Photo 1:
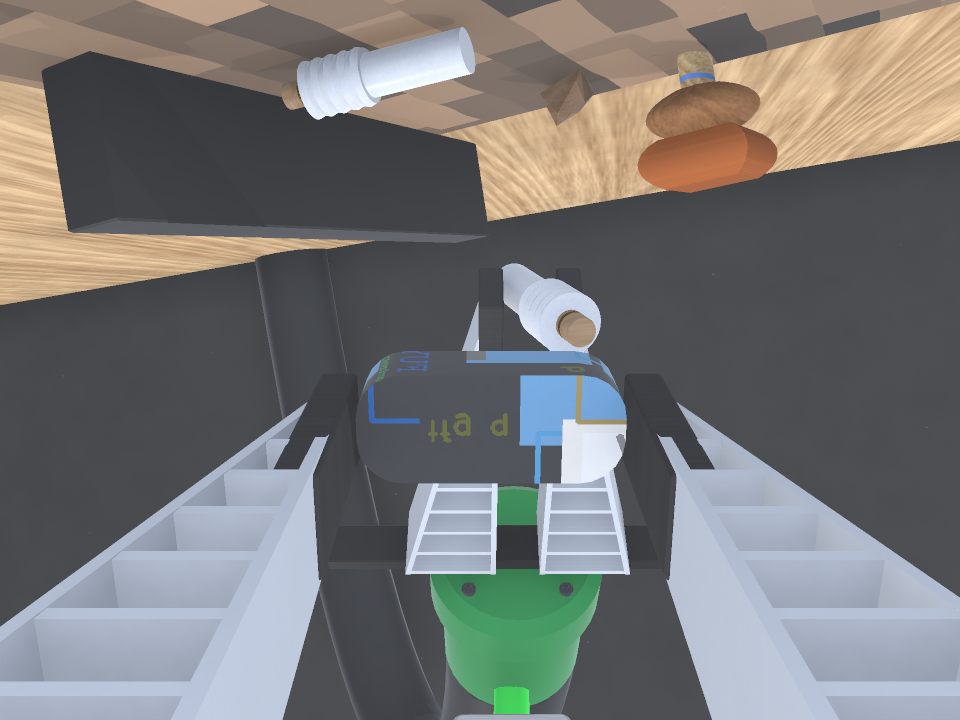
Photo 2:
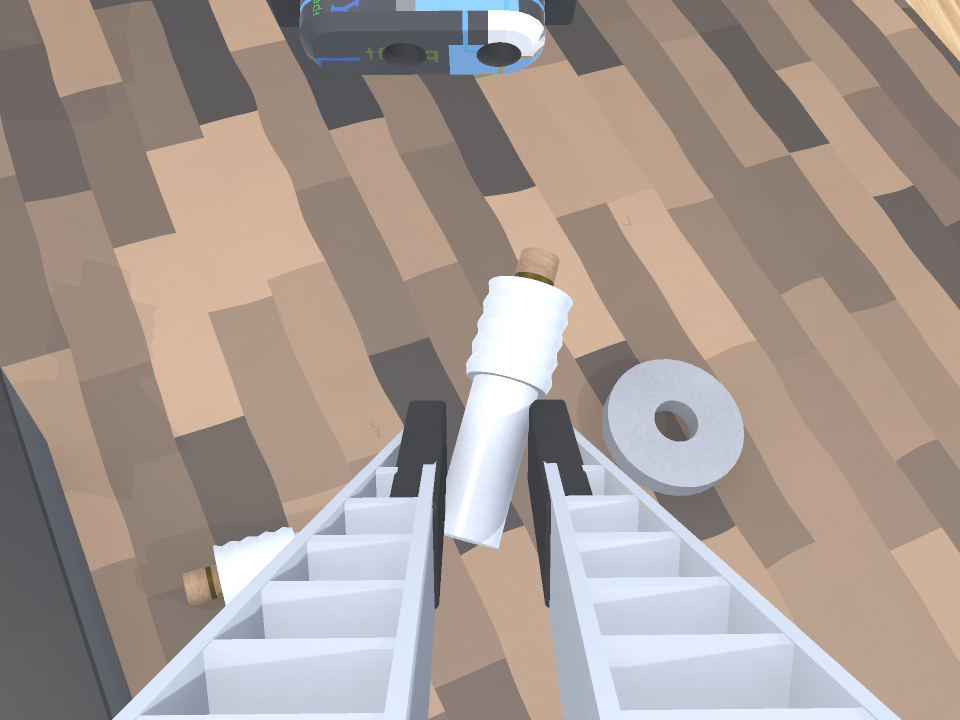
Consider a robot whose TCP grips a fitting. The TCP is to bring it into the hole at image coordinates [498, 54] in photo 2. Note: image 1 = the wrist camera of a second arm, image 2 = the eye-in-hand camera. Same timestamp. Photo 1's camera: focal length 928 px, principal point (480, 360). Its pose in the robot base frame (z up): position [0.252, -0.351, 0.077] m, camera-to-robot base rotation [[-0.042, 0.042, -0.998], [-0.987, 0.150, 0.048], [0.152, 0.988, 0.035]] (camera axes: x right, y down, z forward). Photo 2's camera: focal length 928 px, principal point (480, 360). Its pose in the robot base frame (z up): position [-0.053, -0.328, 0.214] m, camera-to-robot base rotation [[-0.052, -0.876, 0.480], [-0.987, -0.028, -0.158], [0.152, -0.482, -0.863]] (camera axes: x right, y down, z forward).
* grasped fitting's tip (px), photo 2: (540, 255)
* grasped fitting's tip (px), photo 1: (581, 332)
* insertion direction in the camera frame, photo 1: [0.00, 0.31, -0.95]
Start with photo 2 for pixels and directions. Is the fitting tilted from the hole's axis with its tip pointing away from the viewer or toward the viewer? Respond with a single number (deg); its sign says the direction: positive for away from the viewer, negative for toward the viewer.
+1
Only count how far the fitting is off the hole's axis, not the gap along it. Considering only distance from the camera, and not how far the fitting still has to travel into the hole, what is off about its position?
It is too far from the camera
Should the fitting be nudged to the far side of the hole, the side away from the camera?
No
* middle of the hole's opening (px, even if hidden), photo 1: (566, 394)
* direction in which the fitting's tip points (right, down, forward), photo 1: [0.27, 0.29, -0.92]
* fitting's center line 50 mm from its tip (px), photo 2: (467, 530)
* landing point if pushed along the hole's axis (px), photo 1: (604, 392)
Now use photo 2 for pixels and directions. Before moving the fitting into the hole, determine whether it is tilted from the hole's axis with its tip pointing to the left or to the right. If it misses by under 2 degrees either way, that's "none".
right
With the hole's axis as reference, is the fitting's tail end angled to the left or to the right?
left
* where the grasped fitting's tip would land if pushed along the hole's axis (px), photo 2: (535, 55)
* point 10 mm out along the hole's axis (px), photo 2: (499, 103)
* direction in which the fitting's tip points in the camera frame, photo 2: [0.26, -0.94, 0.23]
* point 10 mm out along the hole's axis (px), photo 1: (562, 377)
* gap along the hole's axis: 39.7 mm
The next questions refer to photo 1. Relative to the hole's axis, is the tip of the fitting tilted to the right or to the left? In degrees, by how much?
right, 15 degrees
